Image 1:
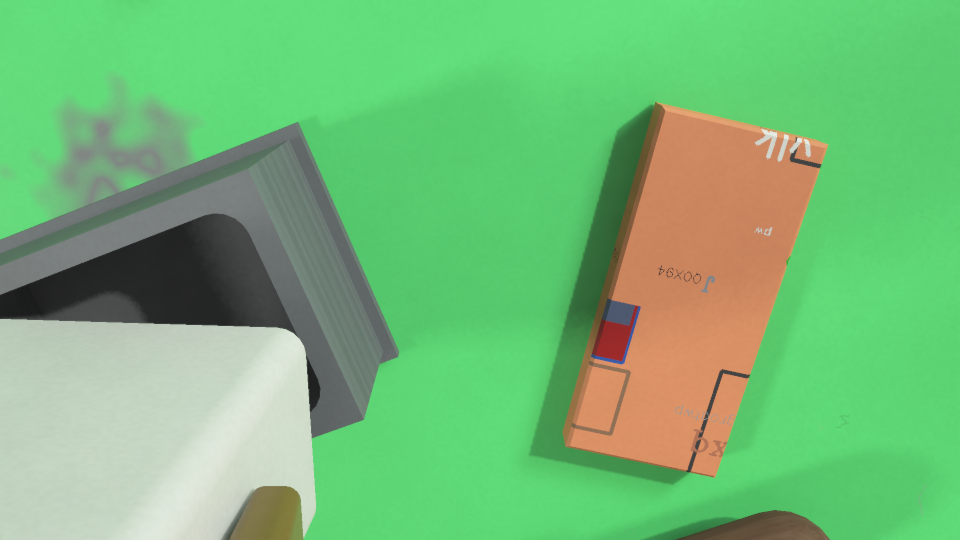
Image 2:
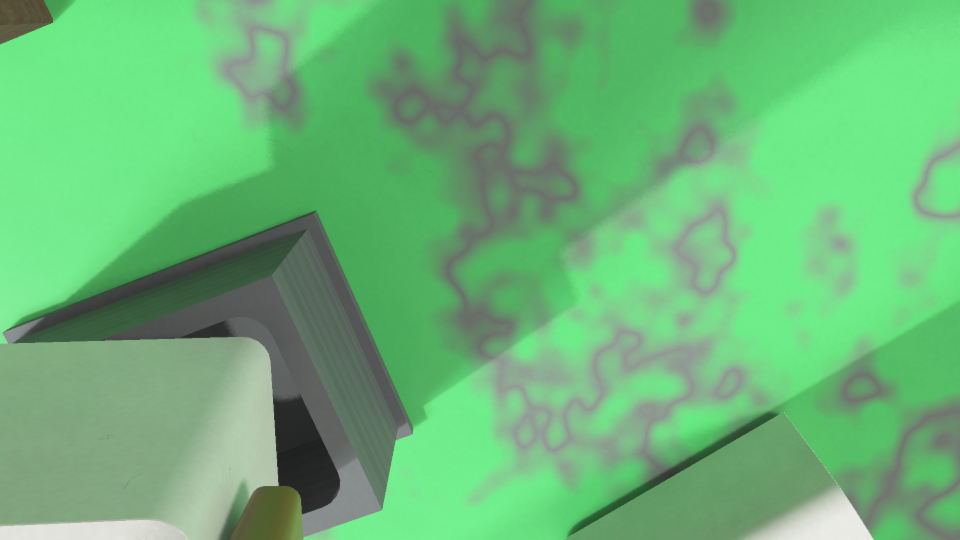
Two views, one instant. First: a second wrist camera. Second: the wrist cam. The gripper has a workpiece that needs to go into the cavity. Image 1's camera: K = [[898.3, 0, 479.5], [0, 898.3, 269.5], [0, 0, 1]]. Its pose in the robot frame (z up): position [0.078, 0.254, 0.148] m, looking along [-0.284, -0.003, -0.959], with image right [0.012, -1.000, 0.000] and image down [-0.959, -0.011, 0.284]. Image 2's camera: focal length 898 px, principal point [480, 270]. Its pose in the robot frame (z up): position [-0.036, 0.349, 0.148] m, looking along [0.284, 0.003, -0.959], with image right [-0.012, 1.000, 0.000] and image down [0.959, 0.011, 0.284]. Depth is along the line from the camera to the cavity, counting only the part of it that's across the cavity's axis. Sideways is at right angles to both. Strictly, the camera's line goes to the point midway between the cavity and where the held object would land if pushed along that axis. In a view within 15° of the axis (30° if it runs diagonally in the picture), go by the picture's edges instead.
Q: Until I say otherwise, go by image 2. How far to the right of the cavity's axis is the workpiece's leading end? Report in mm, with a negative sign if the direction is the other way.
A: -6.9
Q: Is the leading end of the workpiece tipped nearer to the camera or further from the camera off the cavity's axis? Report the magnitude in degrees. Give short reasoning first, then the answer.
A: If it were straight, the workpiece would be seen about 35° from end-on
It's seen about 30° from end-on
Its tail end leans 35 - 30 = 5° nearer to the camera, so its leading end points further from the camera
Final answer: further, 5°
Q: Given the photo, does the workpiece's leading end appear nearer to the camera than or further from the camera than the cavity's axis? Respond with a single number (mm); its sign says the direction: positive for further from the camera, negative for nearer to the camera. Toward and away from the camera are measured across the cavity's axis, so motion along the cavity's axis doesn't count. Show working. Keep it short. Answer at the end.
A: Image 2: leading end at [107, 444], cavity at [158, 459]
Image 1: leading end at [147, 425], cavity at [132, 365]
Let g be the gap along the axis, d the offset away from image 2's camera, and s the offset to the right in image 2
s ≈ -6.9 mm
In image 2 it looks 1.8 mm out along the axis: 0.56 g + 0.83 d + 0.04 s = 1.8
In image 1 it looks 4.7 mm out along the axis: 0.51 g - 0.86 d + 0.09 s = 4.7
Solving: g = 6.9 mm, d = -2.1 mm
Final answer: -2.1
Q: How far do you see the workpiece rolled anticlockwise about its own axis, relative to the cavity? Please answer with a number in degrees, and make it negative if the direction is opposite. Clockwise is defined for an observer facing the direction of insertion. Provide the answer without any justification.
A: -21
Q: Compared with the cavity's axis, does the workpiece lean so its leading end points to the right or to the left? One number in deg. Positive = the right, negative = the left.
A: -3
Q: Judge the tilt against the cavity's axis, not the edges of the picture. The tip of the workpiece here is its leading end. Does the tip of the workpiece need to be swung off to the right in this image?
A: Yes.
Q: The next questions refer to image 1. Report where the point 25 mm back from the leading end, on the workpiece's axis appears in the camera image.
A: [49, 533]
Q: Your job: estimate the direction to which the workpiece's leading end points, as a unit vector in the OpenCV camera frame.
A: [0.09, -0.31, 0.95]
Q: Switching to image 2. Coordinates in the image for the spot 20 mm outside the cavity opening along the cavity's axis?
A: [103, 536]
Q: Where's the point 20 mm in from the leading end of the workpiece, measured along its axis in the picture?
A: [53, 520]
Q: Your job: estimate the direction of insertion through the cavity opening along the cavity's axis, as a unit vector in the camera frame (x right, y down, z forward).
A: [0.00, -0.28, 0.96]
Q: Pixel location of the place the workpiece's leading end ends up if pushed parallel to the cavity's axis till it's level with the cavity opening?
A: [126, 422]
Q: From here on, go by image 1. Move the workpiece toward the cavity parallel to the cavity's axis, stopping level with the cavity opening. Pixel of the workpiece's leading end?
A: [164, 403]
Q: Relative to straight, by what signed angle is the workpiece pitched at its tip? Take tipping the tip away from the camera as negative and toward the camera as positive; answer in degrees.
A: +5°
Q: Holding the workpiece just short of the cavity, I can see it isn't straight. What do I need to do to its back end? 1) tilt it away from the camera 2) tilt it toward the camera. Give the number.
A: 2
